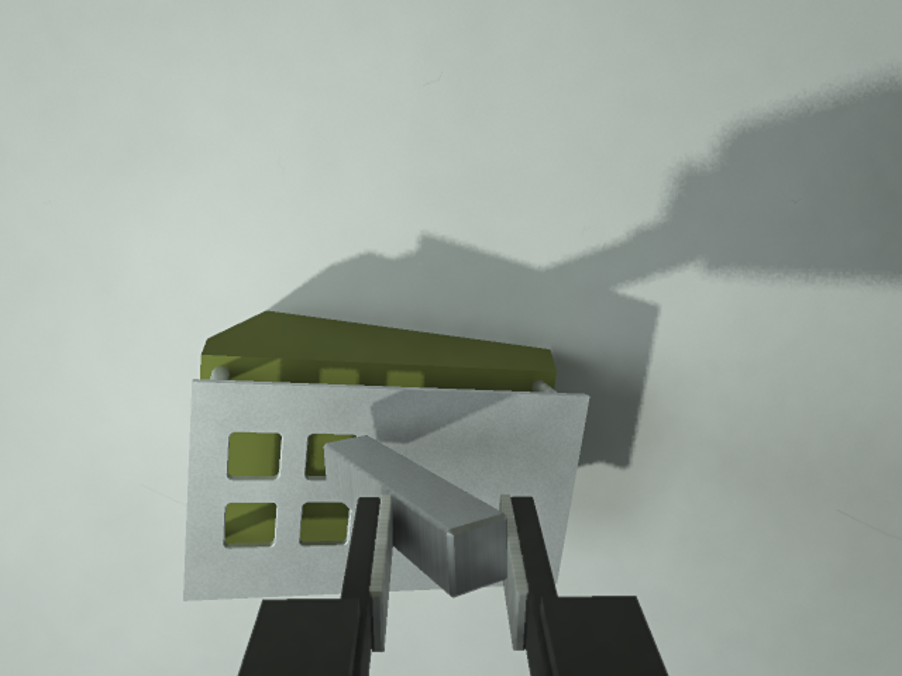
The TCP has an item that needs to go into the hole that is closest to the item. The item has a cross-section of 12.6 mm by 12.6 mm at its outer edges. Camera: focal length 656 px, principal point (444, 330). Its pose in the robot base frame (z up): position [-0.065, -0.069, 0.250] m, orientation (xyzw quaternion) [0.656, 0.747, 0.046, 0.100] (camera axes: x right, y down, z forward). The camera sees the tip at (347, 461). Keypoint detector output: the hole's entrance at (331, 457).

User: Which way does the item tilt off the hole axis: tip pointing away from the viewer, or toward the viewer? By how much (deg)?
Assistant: Away, 5 degrees
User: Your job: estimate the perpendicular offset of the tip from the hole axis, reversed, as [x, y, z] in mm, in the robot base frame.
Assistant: [3.9, -2.7, 0.9]
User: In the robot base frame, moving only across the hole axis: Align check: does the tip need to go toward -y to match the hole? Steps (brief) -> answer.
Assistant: Move to the right ≈ -3.8 mm, along [-0.28, 0.90, -0.32]
Move away from the viewer ≈ 2.9 mm, along [0.96, 0.27, -0.09]
y: -3.8 × 0.9 + 2.9 × 0.27 = -2.6 mm
Answer: Yes
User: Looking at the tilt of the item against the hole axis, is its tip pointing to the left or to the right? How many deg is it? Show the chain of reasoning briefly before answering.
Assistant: Tip at (347, 461)
50 mm back along its center line: (439, 527)
If it were straight, that would be at (375, 572)
The difference has a component of 73.4 px to the right
At about 5.22 px/mm, that's 73.4 / 5.22 = 14.1 mm
Its rear end leans asin(14.1 / 50) = 16° that way, so its tip points to the left
Answer: Left, 16 degrees
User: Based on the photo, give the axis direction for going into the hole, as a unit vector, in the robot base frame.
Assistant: [0.00, -0.33, -0.94]
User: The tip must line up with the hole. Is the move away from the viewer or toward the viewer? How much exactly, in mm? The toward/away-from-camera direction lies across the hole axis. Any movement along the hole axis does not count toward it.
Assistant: Away, 2.9 mm
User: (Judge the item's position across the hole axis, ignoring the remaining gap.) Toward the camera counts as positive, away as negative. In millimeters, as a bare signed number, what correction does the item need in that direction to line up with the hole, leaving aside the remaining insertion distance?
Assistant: -2.9
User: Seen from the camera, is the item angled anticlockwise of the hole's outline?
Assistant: Yes
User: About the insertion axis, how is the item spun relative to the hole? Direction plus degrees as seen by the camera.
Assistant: CCW 8°
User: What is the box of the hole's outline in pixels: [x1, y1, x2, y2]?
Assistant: [304, 434, 357, 479]
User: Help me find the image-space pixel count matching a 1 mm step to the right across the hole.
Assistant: 3.7
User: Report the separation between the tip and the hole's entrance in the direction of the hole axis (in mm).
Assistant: 11.4 mm
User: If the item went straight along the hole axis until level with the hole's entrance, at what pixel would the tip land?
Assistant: (342, 444)
